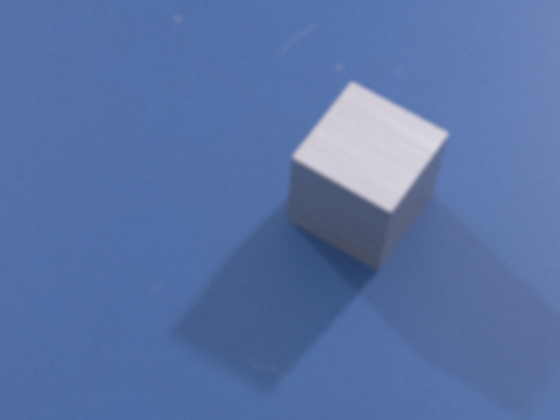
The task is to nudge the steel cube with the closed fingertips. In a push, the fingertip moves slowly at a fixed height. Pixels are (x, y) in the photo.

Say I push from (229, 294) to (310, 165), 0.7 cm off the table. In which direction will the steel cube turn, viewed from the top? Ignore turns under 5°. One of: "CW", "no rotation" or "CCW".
CW
